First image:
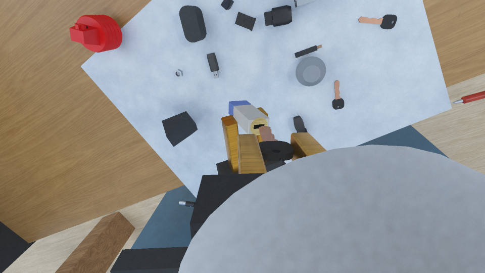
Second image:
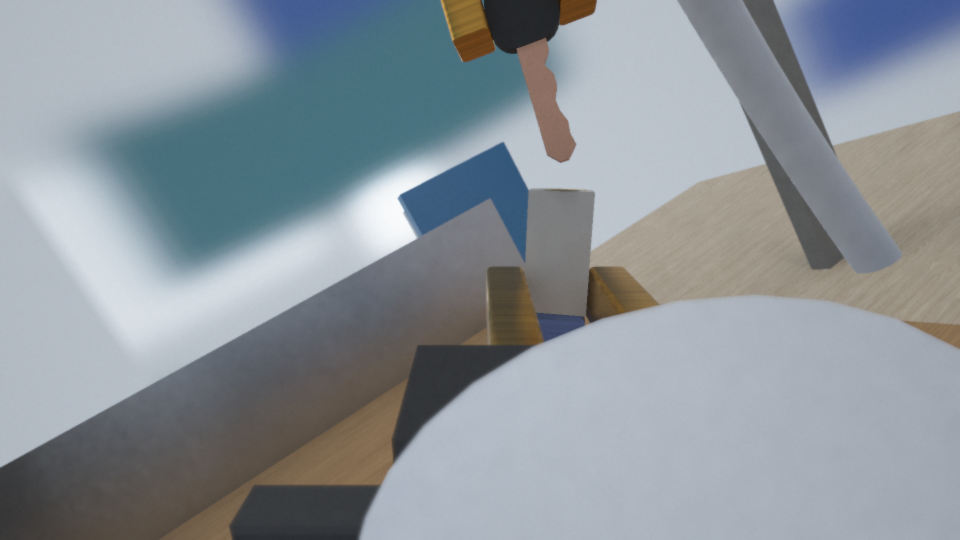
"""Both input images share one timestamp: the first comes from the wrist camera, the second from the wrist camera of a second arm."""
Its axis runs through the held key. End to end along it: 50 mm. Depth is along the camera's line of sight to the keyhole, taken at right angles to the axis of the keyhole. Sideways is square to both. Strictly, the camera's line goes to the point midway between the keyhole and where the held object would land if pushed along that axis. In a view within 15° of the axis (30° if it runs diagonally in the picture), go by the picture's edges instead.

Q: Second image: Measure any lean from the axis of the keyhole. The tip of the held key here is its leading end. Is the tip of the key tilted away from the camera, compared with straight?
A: No
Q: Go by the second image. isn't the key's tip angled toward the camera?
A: yes
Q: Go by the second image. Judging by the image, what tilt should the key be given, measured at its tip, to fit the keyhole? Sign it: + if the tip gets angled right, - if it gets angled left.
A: -19°
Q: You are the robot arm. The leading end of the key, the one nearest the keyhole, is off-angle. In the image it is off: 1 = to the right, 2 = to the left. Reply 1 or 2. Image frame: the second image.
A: 1
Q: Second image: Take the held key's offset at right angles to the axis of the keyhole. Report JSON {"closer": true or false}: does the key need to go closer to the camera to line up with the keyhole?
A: {"closer": true}
